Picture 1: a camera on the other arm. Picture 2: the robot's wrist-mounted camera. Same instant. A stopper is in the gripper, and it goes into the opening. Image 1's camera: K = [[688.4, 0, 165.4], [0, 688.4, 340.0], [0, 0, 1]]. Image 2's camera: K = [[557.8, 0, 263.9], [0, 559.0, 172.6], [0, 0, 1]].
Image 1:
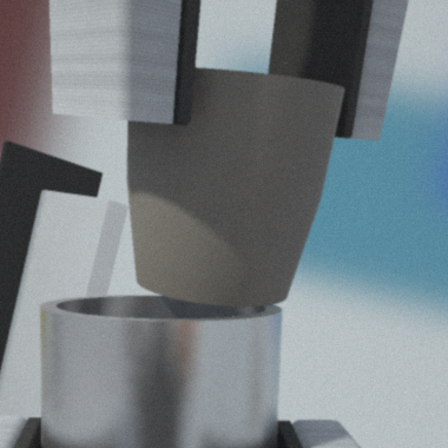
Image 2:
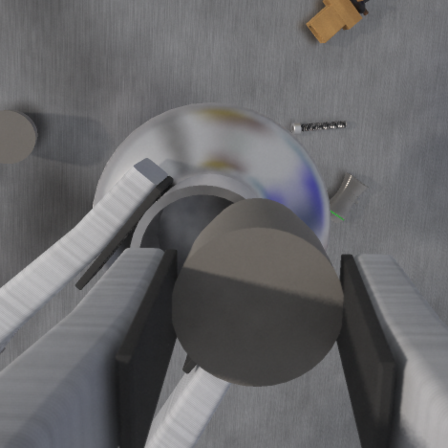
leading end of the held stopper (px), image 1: (211, 286)
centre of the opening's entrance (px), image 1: (161, 305)
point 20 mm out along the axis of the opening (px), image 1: (163, 169)
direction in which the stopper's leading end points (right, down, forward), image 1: [-0.09, 0.95, 0.29]
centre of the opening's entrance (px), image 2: (203, 257)
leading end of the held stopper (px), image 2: (257, 247)
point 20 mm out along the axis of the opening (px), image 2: (197, 279)
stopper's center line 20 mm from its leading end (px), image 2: (257, 282)
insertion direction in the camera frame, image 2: [-0.05, -0.08, 1.00]
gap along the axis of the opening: 2.1 mm
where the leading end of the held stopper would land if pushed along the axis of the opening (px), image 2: (256, 245)
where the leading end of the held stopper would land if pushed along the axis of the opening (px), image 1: (211, 299)
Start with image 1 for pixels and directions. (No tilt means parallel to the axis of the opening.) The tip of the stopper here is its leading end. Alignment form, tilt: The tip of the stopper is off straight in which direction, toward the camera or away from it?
The tip is off straight by 8° away from the camera.
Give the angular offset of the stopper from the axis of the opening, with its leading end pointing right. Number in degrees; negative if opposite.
-5
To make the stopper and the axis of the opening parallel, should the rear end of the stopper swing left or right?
left
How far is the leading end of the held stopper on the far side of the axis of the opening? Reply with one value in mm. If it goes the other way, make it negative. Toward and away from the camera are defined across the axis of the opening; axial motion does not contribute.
11.1
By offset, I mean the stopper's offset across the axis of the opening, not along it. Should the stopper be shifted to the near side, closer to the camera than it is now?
Yes
